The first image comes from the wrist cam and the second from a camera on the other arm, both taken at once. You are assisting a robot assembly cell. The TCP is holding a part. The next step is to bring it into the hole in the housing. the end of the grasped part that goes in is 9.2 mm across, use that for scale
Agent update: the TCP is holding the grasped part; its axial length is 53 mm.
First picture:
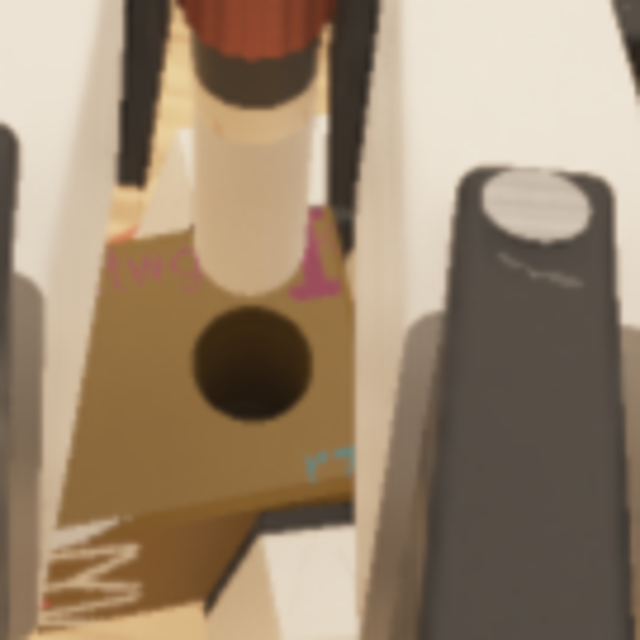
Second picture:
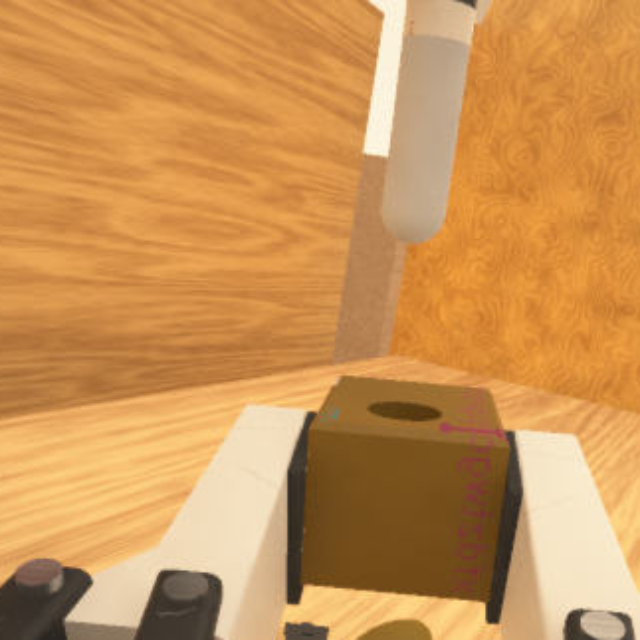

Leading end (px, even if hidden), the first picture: [248, 264]
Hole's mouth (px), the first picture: [252, 363]
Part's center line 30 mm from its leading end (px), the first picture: [255, 58]
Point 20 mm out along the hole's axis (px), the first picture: [259, 268]
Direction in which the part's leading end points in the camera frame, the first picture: [-0.01, 0.65, 0.76]
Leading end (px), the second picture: [409, 243]
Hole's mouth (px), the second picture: [404, 411]
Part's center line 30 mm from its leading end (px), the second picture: [440, 10]
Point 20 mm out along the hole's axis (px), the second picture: [417, 276]
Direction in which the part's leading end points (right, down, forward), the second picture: [-0.13, 0.94, 0.31]
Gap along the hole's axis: 24.5 mm
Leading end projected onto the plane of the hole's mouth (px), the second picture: [394, 407]
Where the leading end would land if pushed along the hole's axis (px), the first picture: [240, 381]

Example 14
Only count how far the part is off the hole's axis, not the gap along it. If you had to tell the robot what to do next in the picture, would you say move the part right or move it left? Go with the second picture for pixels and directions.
I'd say move it right.

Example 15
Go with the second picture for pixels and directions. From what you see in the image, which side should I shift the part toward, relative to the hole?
The right

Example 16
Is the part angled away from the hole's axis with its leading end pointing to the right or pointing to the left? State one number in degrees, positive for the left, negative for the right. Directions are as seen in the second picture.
3

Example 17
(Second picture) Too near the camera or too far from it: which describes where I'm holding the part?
Too far from it.

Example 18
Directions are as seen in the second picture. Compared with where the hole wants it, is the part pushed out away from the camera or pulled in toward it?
Pushed out

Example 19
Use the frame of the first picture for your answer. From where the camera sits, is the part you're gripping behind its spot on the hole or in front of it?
In front

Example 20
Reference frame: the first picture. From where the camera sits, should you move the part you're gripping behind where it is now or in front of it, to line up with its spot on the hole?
Behind
